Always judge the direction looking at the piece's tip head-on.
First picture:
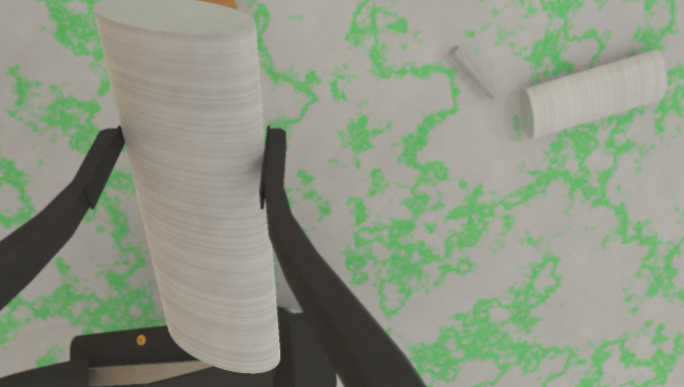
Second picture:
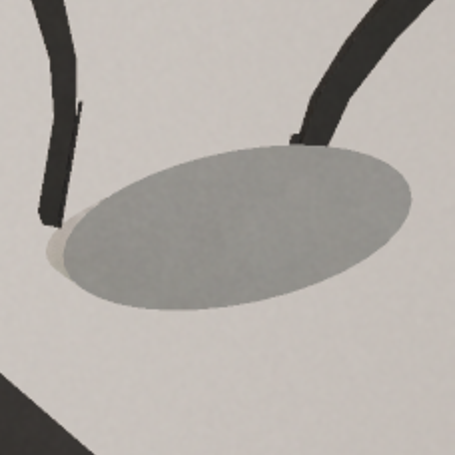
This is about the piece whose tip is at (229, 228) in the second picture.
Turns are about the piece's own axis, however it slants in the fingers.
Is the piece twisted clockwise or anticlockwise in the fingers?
Anticlockwise
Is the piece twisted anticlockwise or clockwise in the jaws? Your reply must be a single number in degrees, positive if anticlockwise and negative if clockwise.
26
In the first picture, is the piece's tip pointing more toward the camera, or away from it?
Away
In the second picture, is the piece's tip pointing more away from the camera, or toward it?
Toward
